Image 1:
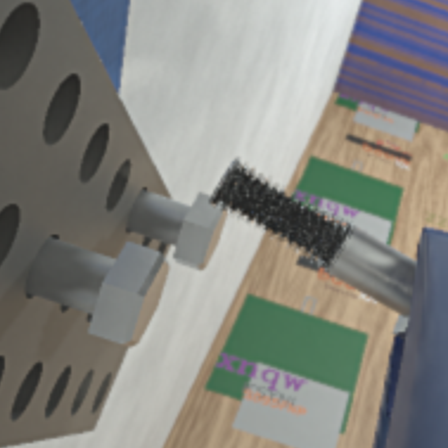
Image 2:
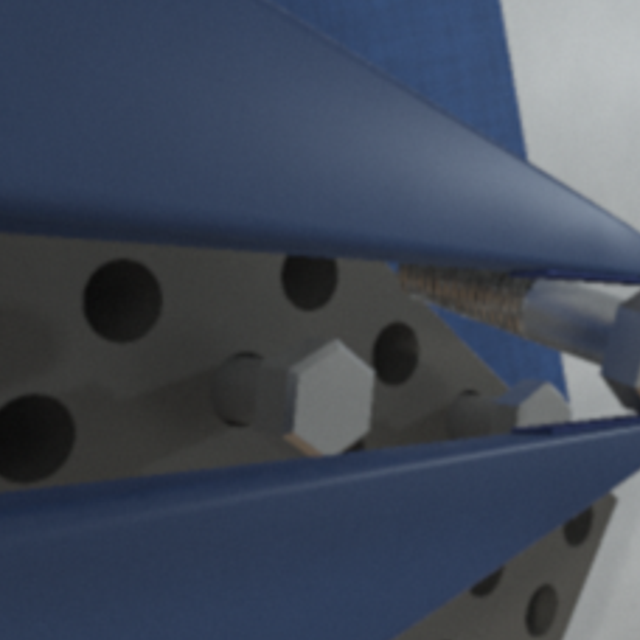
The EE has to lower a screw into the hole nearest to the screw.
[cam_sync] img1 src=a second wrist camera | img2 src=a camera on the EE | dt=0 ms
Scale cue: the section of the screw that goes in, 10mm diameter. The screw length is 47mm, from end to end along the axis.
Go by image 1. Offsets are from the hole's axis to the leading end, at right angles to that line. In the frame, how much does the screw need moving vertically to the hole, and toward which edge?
2.8 mm, toward the bottom edge

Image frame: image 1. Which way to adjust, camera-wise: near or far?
Far.

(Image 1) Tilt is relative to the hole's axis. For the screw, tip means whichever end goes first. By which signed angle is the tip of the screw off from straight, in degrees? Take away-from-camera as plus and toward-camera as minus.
-4°

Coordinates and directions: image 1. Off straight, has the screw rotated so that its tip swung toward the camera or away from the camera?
Toward the camera

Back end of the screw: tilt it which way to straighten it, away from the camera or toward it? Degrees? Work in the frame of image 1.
Toward the camera, 4°

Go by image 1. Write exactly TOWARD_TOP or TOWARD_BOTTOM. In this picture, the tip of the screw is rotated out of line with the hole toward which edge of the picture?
TOWARD_TOP

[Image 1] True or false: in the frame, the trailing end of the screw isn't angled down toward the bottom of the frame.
False

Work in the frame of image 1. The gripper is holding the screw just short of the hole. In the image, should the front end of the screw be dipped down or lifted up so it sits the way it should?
down
